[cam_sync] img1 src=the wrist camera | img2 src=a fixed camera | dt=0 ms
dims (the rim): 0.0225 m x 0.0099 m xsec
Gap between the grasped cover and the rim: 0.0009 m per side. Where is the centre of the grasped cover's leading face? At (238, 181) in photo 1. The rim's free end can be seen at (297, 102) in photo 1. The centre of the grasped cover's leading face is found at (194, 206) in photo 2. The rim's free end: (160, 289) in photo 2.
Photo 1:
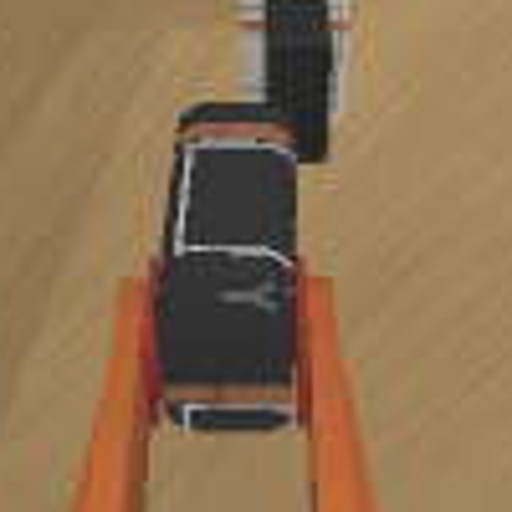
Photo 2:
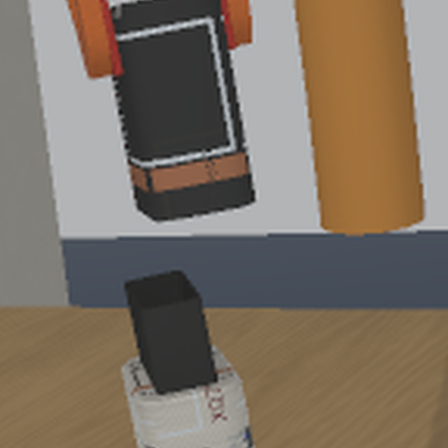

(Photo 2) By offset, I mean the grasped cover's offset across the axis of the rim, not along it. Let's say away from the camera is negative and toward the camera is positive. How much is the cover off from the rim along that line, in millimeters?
-7.7 mm
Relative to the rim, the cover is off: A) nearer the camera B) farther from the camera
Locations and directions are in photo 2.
B
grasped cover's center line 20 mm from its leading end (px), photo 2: (172, 86)
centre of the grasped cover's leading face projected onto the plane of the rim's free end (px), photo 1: (239, 139)
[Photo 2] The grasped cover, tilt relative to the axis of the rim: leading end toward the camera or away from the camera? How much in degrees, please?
4° toward
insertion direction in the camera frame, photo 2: [0.23, 0.96, 0.16]
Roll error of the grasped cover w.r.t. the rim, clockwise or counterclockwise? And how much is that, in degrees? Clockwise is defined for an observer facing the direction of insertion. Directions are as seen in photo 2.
1° counterclockwise
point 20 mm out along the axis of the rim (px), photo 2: (135, 169)
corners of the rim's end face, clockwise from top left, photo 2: (122, 282), (180, 269), (202, 297), (139, 311)
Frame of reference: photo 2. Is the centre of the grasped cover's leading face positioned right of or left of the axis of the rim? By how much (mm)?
7.9 mm right
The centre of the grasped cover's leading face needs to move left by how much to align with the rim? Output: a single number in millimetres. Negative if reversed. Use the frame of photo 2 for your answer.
7.9
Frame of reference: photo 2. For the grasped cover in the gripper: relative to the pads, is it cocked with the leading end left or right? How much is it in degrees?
2° left
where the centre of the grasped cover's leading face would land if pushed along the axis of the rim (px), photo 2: (207, 269)
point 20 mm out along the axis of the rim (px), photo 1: (301, 181)
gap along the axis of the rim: 10.8 mm
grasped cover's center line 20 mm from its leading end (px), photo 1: (232, 279)
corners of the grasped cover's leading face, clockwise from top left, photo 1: (175, 100), (296, 101), (295, 254), (186, 252)
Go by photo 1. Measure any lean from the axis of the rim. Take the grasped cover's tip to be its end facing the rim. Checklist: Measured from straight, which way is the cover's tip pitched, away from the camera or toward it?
The tip is pitched 4° toward the camera.
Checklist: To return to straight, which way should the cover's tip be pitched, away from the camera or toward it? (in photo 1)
The tip should be pitched 4° away from the camera.
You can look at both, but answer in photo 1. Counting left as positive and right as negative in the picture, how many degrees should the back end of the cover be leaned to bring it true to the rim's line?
-2°
